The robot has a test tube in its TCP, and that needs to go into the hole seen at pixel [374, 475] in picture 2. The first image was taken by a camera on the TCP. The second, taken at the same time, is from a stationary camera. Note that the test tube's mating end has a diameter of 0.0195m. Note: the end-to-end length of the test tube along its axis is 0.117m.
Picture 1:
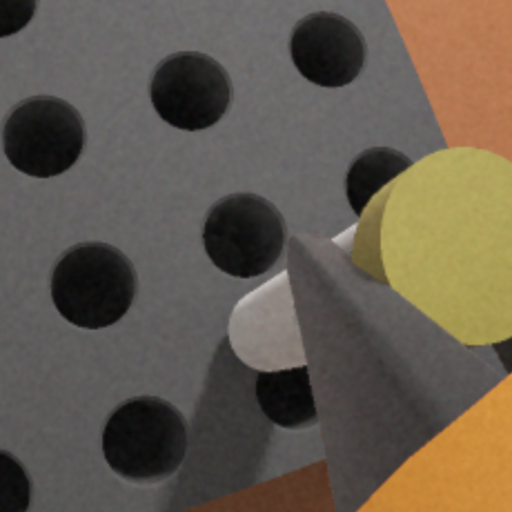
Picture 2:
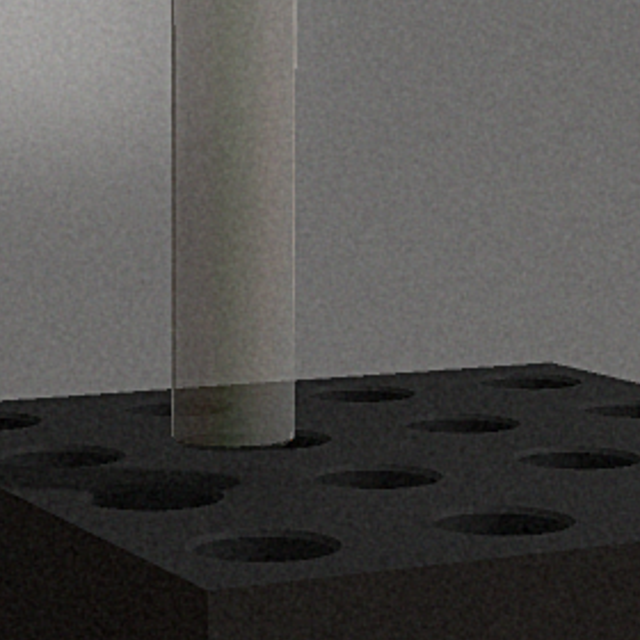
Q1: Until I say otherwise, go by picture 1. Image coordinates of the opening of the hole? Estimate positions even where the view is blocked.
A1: (244, 236)

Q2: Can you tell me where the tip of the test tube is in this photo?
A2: (268, 330)

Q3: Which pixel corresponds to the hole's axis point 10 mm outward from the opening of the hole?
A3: (252, 228)

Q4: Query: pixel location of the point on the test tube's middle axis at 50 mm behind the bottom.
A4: (324, 307)

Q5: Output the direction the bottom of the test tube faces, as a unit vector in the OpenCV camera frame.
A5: [0.00, 0.19, 0.98]

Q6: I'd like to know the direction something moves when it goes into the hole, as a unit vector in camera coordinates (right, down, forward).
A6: [0.00, 0.20, 0.98]

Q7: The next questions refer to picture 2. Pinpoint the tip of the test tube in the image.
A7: (232, 441)

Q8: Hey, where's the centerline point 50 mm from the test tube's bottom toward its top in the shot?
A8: (233, 128)

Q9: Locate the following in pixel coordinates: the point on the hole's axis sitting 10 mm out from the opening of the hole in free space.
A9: (375, 415)

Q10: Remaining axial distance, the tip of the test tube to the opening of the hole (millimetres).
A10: 6.8 mm

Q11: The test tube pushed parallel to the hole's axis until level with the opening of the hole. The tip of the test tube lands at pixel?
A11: (232, 483)

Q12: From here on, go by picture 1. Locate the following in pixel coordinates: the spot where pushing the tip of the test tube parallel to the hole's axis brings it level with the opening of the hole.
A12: (262, 332)

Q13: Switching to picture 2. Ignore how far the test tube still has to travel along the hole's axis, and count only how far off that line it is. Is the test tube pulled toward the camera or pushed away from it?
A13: pulled

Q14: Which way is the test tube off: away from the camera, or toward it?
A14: toward

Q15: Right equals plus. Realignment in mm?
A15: 22.8 mm

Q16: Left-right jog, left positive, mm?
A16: -22.8 mm
